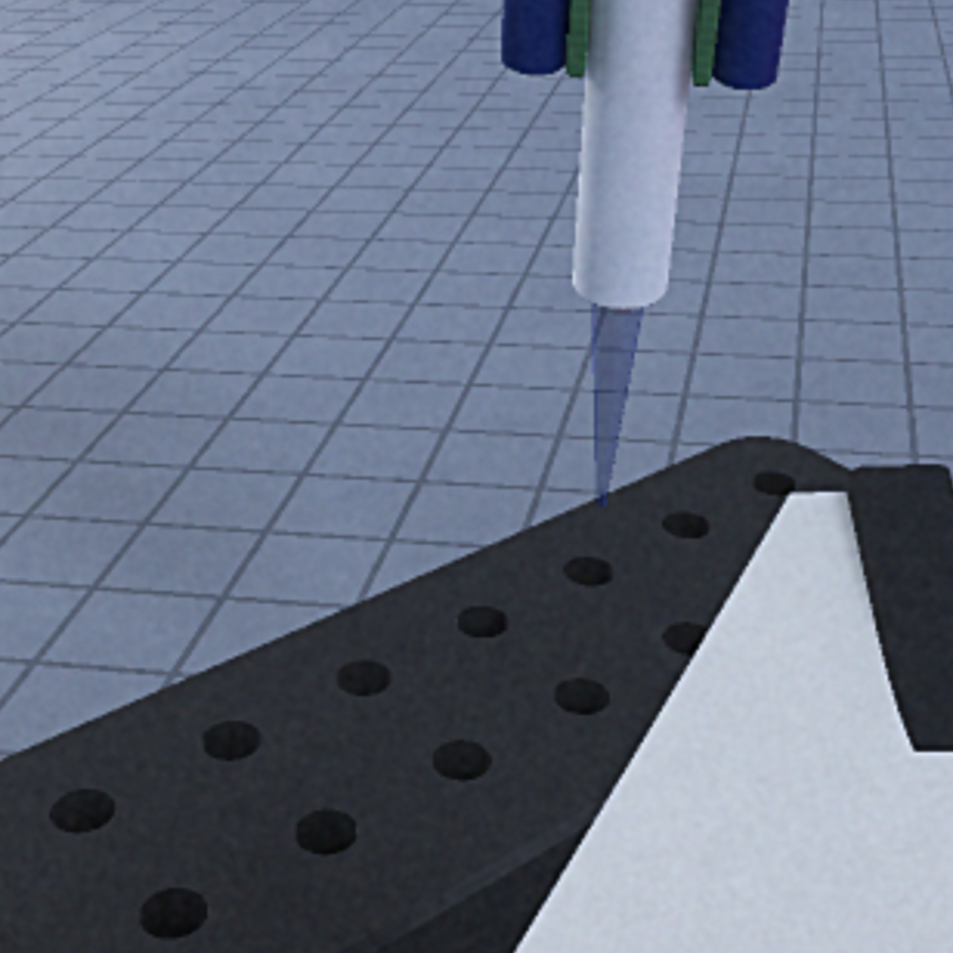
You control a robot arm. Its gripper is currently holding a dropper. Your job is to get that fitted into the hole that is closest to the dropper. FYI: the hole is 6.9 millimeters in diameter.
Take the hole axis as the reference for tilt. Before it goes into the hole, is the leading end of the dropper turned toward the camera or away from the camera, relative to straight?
away

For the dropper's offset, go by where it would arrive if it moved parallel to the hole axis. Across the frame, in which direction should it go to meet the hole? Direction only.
left

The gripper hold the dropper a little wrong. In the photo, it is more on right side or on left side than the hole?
Right side

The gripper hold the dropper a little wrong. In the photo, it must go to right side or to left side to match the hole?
Left side
